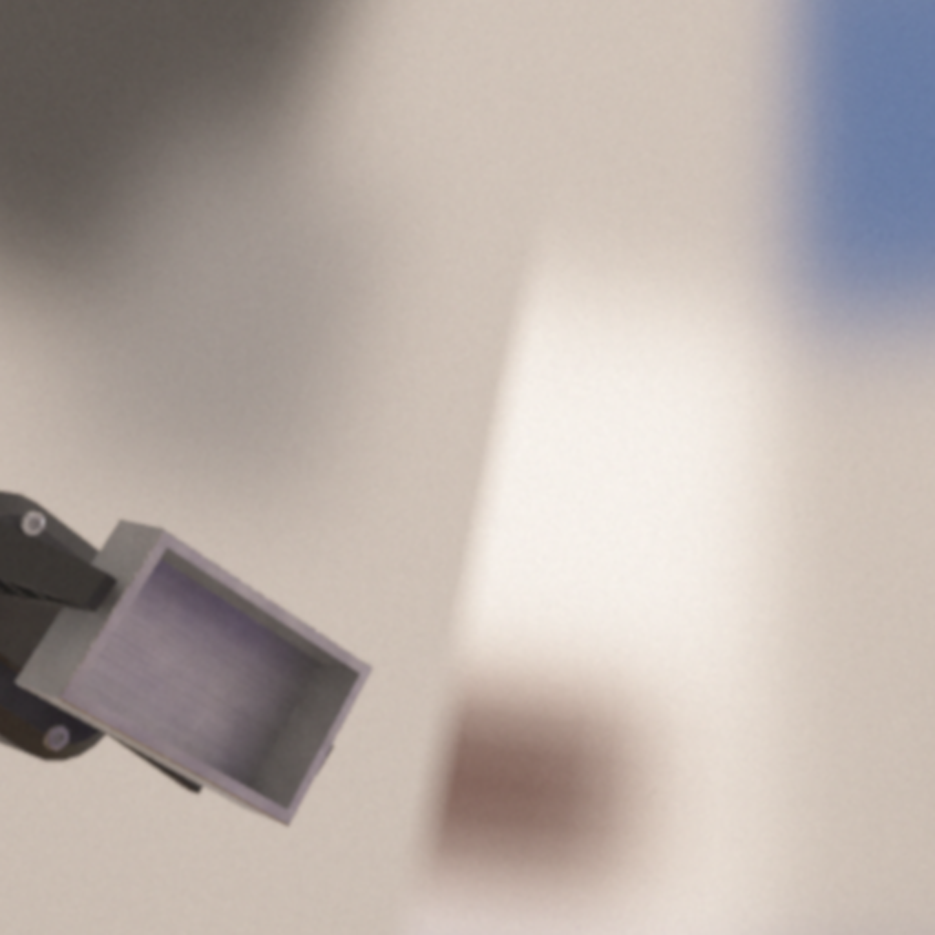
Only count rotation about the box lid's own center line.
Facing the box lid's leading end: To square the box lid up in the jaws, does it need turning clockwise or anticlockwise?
Clockwise

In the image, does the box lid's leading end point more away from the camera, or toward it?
Toward

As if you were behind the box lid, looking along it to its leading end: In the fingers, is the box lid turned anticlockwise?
No

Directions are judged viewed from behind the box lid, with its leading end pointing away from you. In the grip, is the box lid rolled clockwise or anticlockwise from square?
Clockwise

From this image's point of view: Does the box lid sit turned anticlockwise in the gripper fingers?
Yes
